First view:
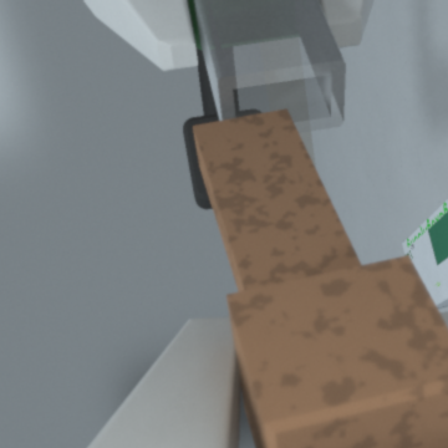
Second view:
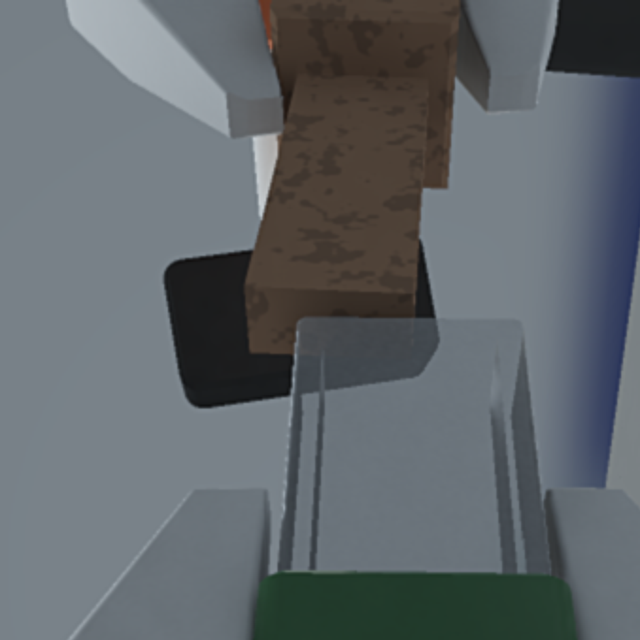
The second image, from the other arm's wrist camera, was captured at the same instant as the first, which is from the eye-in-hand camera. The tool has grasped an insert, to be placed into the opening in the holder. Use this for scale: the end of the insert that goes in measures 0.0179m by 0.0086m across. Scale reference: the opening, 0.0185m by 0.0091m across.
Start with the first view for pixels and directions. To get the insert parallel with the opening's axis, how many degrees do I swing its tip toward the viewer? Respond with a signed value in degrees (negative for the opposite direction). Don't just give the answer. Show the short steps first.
If it were straight, the insert would be seen about 38° from end-on
It's seen about 34° from end-on
Its rear end leans 38 - 34 = 4° toward the viewer, so its tip points away from the viewer
Answer: 4
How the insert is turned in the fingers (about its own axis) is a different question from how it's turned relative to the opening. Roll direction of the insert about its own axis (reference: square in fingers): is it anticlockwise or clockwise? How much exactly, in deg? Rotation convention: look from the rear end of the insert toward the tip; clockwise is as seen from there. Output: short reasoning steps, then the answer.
Across its tip, its midline runs from [195, 146] to [288, 128]
Square in the fingers, that would run from [195, 145] to [288, 129]
So it's rolled about 1° anticlockwise
Answer: anticlockwise, 1 deg
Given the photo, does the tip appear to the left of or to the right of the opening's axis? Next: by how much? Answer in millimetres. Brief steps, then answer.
Tip at [242, 137], opening at [283, 103]
Gap along the axis ≈ 2.7 mm
Pushed straight in, it lands at [240, 128]
Its miss has a component of 48.8 px to the left
Scale that way ≈ 5.27 px/mm
Offset = 48.8 / 5.27 = 9.3 mm
Answer: left, 9.3 mm
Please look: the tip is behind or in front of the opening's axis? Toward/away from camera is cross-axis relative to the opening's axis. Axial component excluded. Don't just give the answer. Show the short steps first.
Tip at [242, 137], opening at [283, 103]
Gap along the axis ≈ 2.7 mm
Pushed straight in, it lands at [240, 128]
Its miss has a component of 10.8 px away from the viewer
Scale that way ≈ 4.46 px/mm
Offset = 10.8 / 4.46 = 2.4 mm
Answer: behind
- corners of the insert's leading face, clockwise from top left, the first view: [192, 125], [287, 108], [289, 148], [199, 165]
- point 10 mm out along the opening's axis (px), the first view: [294, 136]
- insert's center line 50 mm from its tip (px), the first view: [314, 323]
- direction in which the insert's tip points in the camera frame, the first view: [-0.26, -0.75, 0.61]
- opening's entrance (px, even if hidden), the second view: [408, 370]
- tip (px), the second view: [329, 323]
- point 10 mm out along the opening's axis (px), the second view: [407, 311]
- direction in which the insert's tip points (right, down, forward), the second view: [-0.07, 0.73, -0.68]
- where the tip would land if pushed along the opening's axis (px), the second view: [328, 340]
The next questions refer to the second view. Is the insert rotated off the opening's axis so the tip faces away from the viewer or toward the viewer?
toward
